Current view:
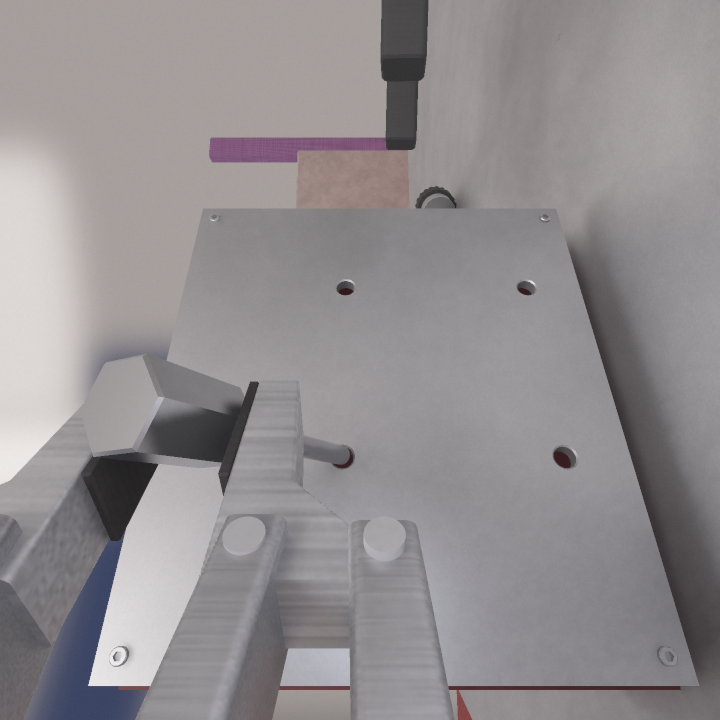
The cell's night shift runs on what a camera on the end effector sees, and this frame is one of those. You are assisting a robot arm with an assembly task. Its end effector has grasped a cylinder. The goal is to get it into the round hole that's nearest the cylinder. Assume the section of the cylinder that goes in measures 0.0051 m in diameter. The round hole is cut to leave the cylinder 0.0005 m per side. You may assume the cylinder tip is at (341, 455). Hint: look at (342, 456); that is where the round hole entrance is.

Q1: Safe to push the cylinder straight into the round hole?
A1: No. Swing the cylinder's tail end 24.1° right and 9.8° away from the camera, pivoting on its tip. Then push it straight in.
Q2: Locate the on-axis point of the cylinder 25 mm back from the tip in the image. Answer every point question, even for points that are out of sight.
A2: (293, 444)
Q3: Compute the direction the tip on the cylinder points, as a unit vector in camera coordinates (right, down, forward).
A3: [0.39, 0.28, 0.88]
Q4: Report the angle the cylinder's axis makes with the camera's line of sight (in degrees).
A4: 25.6°
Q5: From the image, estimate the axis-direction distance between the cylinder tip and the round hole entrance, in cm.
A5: 0.22 cm
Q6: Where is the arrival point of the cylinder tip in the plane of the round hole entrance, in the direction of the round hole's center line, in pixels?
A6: (341, 457)
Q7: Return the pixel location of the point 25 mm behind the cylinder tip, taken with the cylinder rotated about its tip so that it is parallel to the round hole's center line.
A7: (337, 418)
